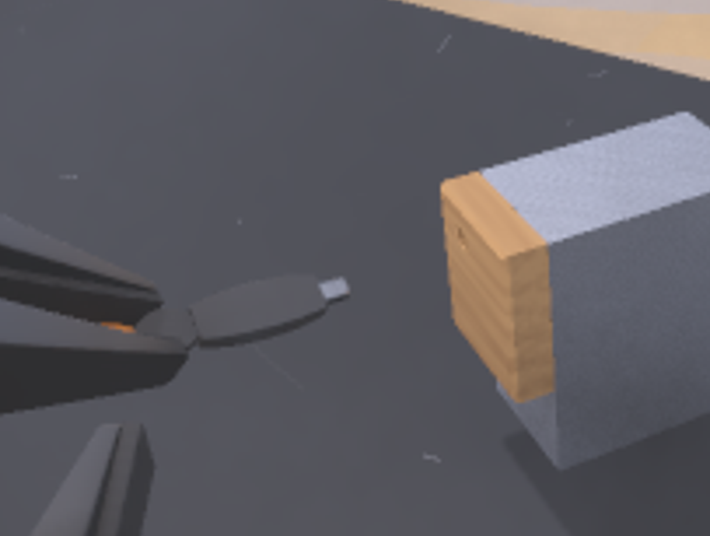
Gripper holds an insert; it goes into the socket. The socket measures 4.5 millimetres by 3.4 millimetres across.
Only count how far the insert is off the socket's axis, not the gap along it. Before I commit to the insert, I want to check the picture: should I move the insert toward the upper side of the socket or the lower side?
Move it toward the upper side in the picture.

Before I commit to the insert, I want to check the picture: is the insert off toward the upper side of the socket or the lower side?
It's off toward the lower side in the picture.

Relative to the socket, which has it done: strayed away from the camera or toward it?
away

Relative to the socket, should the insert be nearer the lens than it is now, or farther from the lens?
Nearer

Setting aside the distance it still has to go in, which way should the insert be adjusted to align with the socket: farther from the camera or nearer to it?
Nearer

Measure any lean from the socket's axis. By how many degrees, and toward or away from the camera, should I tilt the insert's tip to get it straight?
11 degrees, toward the camera.
